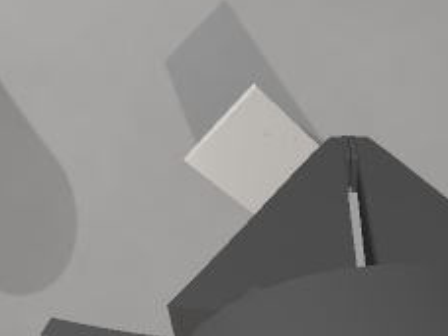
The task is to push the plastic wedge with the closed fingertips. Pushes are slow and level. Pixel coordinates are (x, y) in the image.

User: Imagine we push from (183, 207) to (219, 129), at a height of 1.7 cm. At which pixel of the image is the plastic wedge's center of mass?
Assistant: (255, 152)

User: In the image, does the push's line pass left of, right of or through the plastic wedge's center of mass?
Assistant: Left of it

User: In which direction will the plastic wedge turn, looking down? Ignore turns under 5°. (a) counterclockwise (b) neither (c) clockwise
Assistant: c
